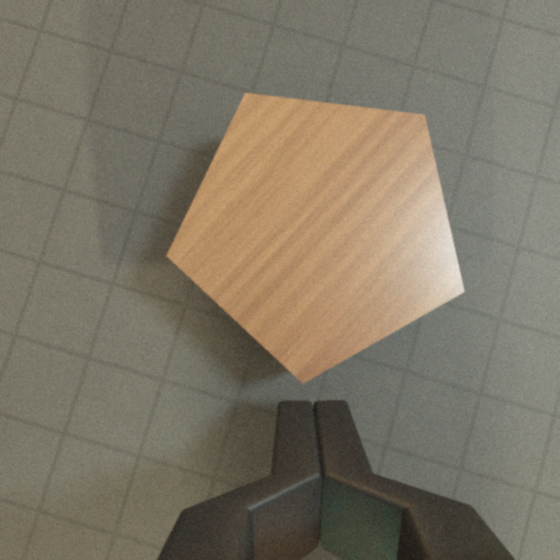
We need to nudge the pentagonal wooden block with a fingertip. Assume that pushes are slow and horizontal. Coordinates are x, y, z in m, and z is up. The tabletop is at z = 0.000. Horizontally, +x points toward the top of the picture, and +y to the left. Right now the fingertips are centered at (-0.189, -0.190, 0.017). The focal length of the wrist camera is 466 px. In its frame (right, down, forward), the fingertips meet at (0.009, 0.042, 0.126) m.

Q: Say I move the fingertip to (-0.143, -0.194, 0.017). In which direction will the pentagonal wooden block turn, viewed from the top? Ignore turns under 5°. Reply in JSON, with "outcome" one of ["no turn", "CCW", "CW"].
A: {"outcome": "no turn"}
